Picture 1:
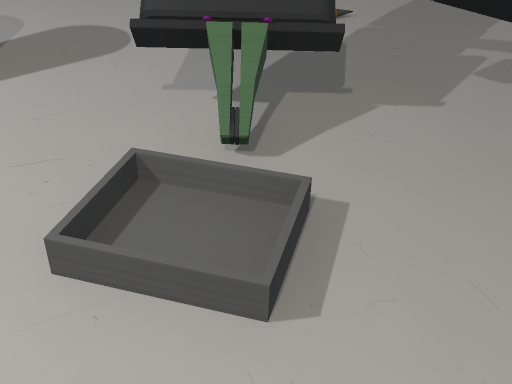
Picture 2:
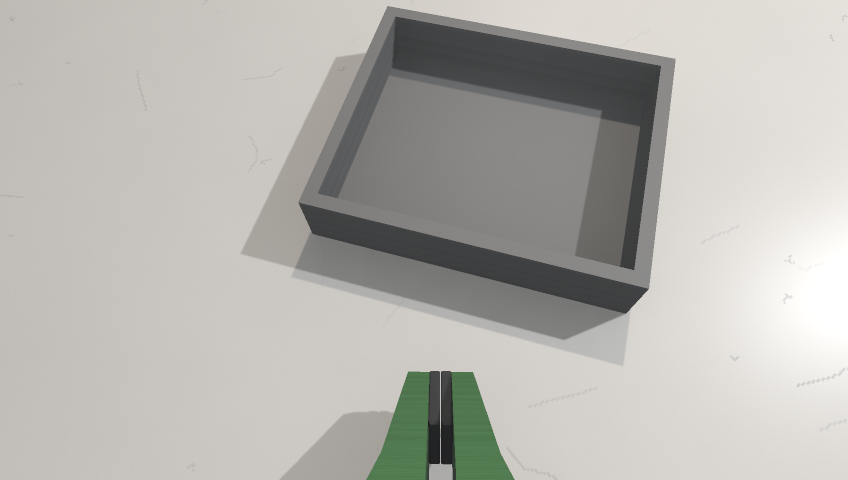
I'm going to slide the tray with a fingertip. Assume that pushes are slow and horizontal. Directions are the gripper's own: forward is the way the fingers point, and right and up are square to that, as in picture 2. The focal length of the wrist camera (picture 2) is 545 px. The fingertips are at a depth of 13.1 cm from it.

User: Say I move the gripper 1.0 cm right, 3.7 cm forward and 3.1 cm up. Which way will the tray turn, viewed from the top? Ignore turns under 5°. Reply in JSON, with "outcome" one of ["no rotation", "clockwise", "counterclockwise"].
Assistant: {"outcome": "no rotation"}
